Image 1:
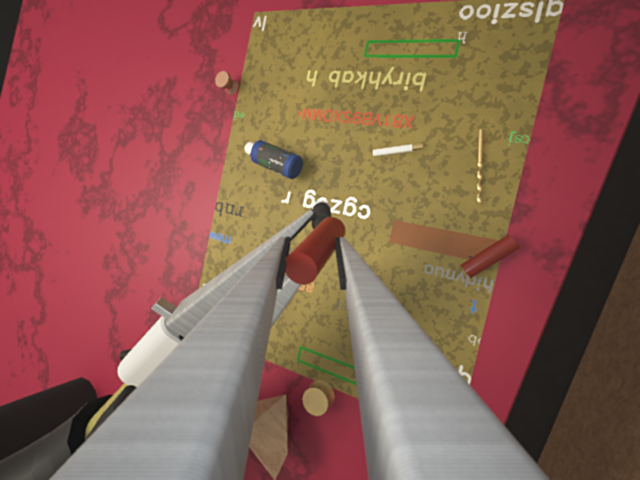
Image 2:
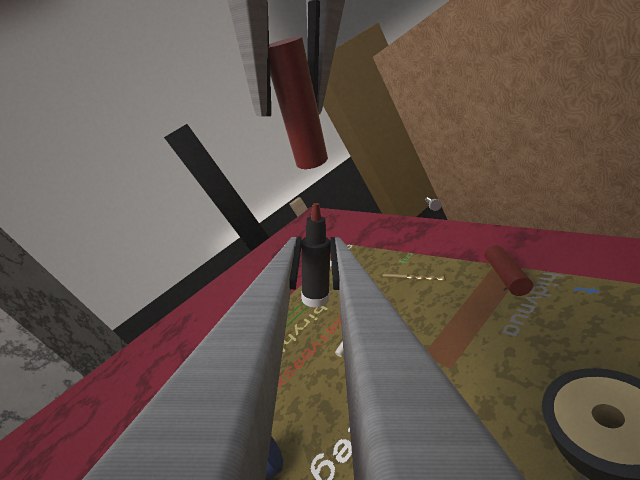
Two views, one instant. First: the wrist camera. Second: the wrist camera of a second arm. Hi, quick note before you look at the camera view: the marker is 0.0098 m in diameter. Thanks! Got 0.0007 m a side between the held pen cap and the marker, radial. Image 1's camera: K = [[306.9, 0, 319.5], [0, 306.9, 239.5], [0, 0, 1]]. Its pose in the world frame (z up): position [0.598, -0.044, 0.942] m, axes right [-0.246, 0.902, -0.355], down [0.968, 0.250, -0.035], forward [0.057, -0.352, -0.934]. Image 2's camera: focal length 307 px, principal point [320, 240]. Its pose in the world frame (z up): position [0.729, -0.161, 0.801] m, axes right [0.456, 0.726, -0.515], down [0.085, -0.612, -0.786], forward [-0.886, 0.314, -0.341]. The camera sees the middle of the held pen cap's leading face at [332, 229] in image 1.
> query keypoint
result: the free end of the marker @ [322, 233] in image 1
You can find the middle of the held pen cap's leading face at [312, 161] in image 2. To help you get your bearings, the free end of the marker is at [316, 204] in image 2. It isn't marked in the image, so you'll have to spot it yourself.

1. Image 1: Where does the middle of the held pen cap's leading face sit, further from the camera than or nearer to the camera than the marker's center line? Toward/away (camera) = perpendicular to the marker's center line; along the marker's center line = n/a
nearer
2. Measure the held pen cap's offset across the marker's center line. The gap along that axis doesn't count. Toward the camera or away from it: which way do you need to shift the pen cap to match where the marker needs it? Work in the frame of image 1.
Away
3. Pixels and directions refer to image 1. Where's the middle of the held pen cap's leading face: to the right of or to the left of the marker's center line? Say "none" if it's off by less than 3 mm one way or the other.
right
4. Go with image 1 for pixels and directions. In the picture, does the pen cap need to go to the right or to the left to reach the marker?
It needs to go to the left.
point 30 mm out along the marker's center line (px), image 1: [323, 254]
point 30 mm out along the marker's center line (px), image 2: [316, 134]
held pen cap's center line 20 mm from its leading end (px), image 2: [301, 117]
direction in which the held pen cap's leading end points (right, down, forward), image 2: [0.21, 0.76, 0.62]
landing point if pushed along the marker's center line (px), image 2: [312, 197]
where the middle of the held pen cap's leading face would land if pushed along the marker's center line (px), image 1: [331, 220]
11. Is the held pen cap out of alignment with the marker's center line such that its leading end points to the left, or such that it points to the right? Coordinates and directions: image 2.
right
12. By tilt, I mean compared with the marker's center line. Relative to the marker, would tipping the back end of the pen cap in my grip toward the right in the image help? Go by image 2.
Yes
